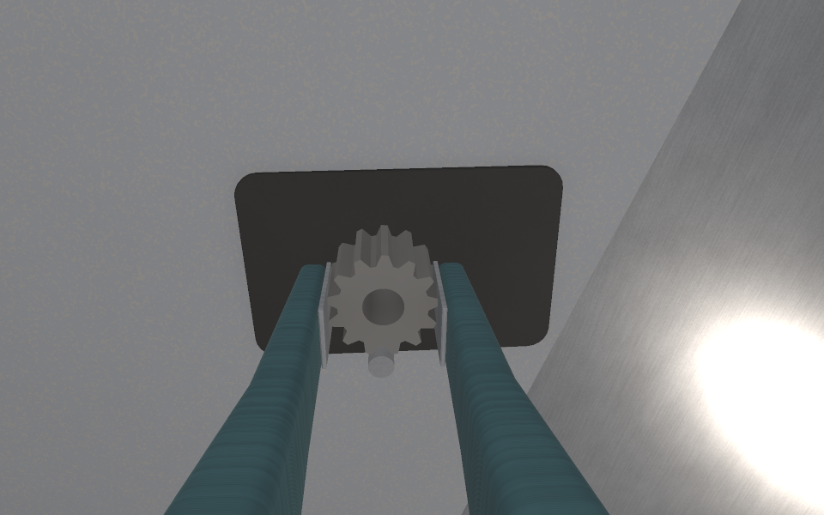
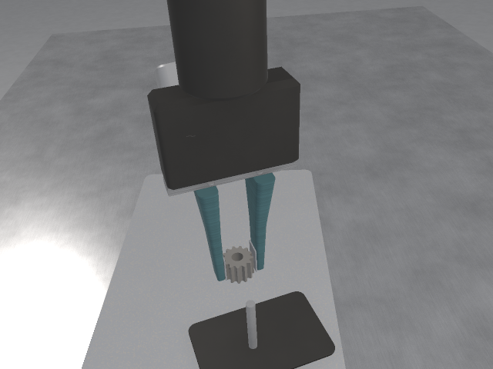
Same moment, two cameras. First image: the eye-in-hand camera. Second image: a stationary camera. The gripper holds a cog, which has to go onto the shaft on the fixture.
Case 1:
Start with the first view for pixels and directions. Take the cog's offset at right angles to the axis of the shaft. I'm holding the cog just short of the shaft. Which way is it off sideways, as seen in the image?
Right.
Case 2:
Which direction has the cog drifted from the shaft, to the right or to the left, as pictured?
It has drifted to the right.
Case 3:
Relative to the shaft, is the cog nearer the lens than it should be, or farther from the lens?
Nearer
